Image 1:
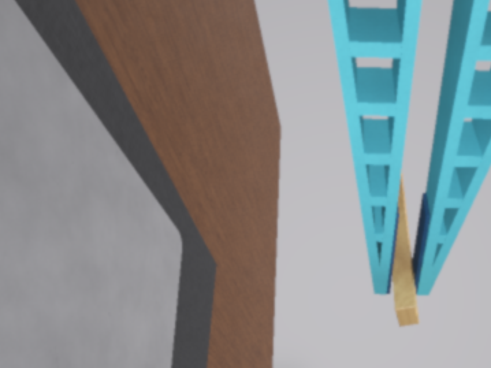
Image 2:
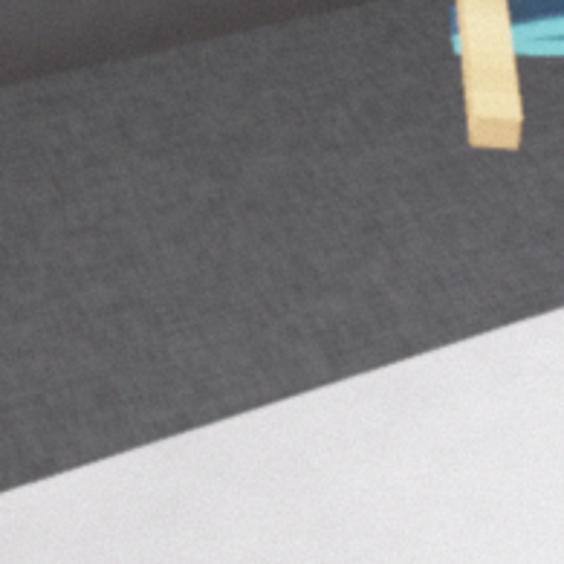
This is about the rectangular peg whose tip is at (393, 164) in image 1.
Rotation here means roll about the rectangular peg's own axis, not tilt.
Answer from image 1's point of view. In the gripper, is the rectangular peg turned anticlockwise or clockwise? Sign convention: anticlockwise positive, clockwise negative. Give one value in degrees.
+15
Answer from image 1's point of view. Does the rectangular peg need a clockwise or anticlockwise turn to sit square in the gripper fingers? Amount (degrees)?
15 degrees clockwise
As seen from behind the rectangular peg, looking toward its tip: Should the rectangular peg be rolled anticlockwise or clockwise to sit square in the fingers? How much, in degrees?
15 degrees clockwise
